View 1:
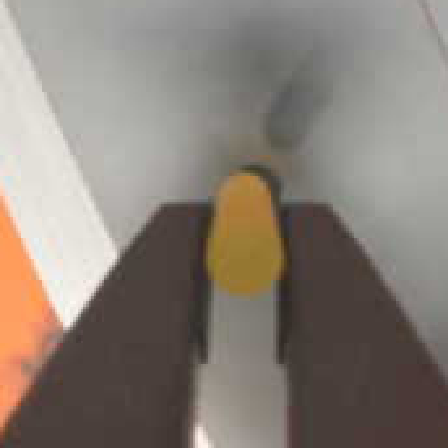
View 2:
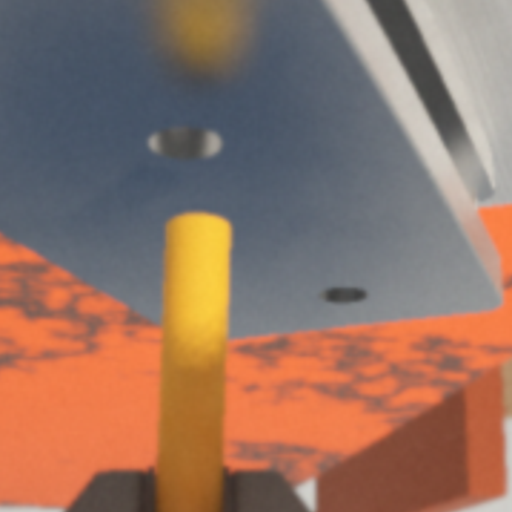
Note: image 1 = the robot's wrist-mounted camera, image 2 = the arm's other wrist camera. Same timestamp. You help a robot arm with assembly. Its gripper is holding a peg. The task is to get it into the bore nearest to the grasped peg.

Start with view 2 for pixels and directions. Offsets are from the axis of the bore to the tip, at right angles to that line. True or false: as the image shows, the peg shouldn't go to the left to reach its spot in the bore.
False
